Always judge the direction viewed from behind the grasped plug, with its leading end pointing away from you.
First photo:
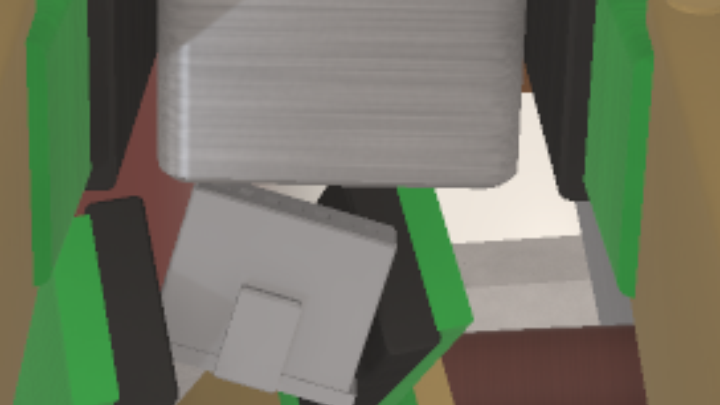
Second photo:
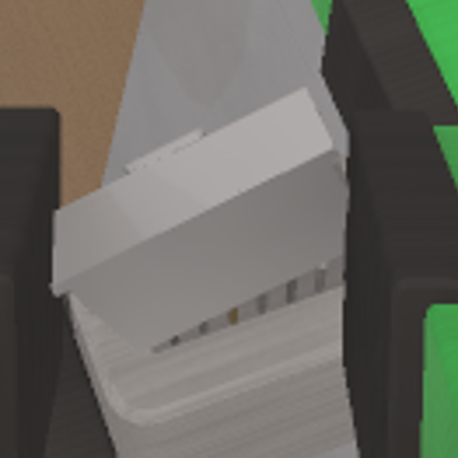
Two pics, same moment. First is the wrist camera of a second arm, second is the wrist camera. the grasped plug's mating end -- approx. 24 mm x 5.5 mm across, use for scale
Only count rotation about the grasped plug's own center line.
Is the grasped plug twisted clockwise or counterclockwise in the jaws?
Counterclockwise

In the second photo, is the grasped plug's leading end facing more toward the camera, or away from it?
Away
